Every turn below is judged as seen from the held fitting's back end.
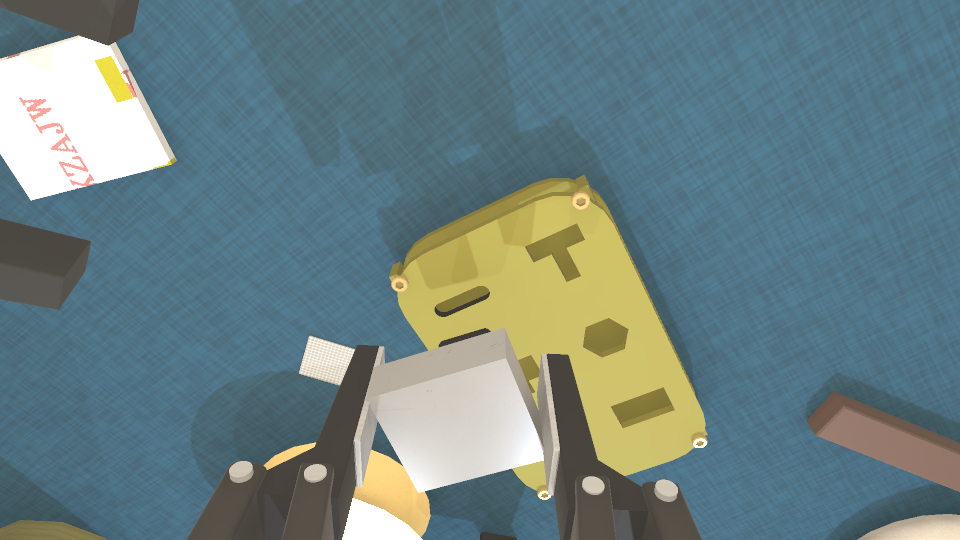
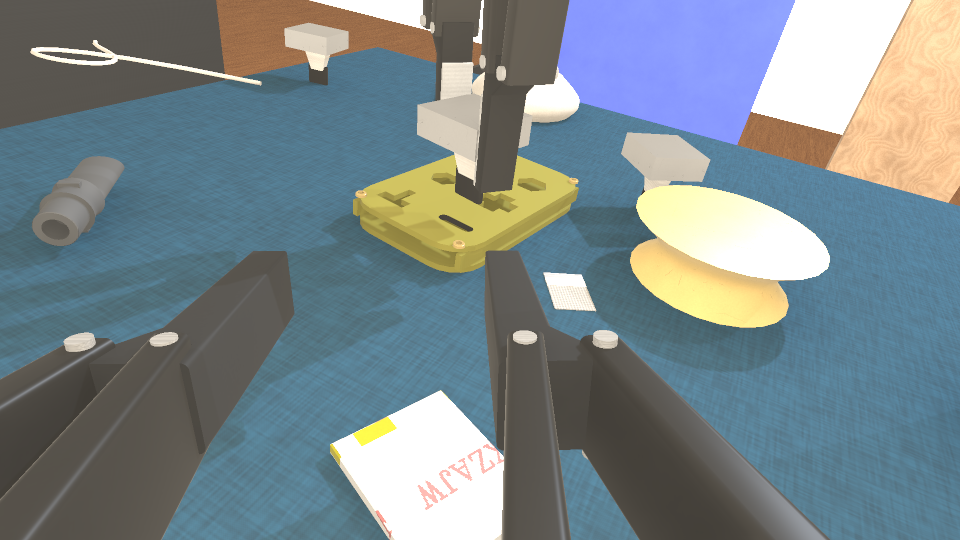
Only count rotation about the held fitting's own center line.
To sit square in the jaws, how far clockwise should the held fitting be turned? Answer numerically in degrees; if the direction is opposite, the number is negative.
22.8
